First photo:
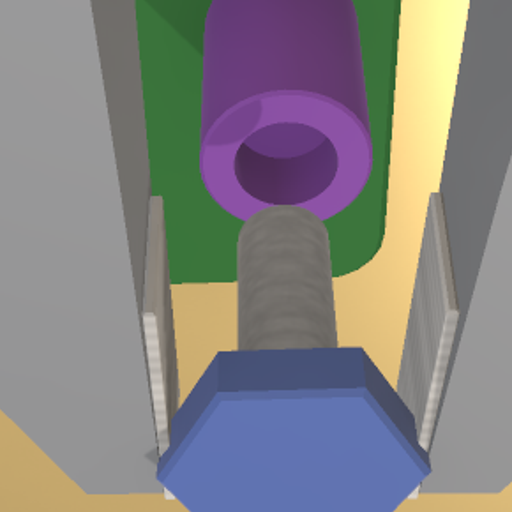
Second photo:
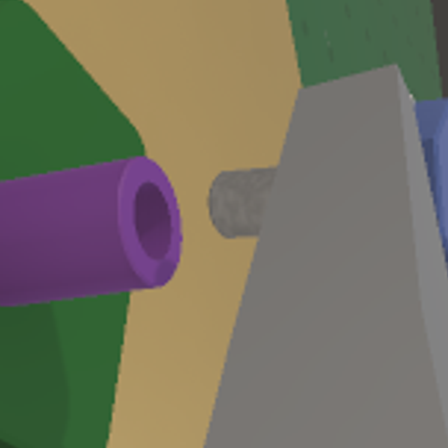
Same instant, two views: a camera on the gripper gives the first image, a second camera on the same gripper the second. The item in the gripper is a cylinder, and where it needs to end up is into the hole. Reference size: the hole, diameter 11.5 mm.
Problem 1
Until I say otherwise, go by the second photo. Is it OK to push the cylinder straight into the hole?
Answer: Not yet. Swing the cylinder's tail end 4° toward the top of the picture and 3° away from the viewer, pivoting on its tip. Shift the cylinder 0.8 mm toward the bottom of the picture and 1.2 mm toward the viewer. Then push it straight in.
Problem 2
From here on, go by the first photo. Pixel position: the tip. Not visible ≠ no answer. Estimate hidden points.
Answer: (282, 237)
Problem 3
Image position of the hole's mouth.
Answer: (285, 165)
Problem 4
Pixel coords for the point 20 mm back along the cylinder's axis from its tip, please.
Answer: (288, 366)
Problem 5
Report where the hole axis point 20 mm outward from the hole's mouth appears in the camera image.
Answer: (290, 292)
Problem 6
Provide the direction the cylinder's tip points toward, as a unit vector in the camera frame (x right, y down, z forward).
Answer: [0.03, -0.70, 0.71]
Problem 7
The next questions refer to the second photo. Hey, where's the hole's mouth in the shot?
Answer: (153, 221)
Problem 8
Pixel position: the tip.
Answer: (220, 205)
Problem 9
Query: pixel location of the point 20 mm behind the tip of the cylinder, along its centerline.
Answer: (354, 195)
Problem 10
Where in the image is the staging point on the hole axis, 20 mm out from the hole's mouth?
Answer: (282, 201)
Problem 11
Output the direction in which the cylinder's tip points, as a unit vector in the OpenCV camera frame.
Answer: [-0.91, 0.08, 0.40]
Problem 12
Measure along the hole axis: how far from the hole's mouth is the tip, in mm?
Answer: 10.3 mm
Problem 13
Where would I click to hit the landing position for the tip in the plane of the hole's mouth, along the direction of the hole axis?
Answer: (156, 215)
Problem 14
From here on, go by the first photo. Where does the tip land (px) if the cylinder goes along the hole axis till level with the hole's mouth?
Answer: (280, 174)
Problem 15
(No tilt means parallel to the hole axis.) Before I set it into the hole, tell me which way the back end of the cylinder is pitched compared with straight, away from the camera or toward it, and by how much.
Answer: Toward the camera by 5°
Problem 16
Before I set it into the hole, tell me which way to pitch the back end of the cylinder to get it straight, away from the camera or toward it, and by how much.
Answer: Away from the camera by 5°
